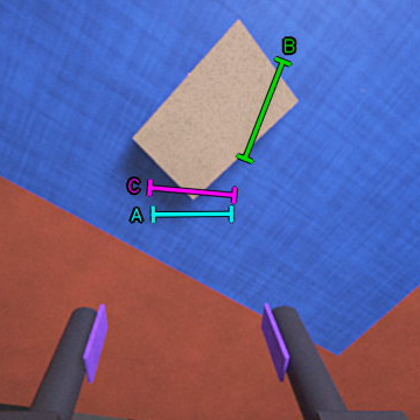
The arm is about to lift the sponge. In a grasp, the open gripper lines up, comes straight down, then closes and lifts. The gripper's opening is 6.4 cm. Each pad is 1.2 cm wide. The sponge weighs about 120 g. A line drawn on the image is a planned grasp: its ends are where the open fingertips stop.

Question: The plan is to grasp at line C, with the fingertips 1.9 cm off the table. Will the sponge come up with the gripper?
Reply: No.
